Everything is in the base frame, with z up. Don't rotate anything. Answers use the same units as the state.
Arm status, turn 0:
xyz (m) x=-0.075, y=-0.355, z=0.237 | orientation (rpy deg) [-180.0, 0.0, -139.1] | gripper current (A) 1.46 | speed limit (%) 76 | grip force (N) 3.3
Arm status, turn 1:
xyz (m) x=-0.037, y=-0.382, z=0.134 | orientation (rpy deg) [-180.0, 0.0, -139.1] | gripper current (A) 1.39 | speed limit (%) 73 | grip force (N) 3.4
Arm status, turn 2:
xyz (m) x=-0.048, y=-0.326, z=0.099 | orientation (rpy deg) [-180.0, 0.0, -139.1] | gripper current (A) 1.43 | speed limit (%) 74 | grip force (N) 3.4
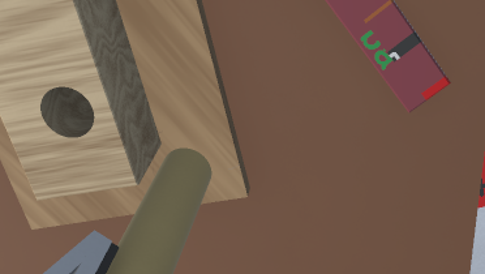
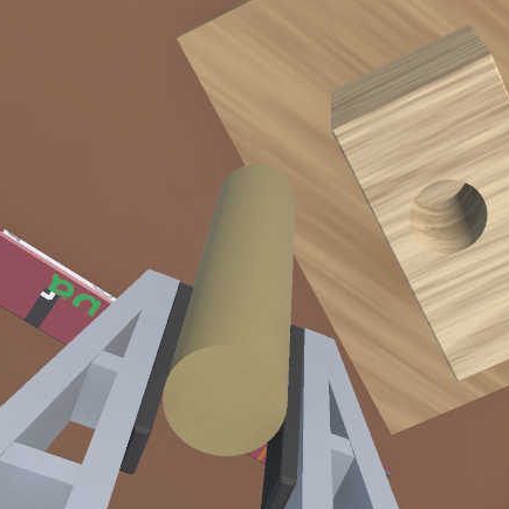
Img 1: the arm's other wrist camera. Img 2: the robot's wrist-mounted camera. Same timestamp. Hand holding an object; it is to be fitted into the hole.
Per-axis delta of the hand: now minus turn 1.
x=-0.011, y=0.056, z=-0.035
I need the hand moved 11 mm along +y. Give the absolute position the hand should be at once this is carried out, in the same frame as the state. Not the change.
x=-0.048, y=-0.315, z=0.099
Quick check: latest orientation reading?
[-180.0, 0.0, -139.1]
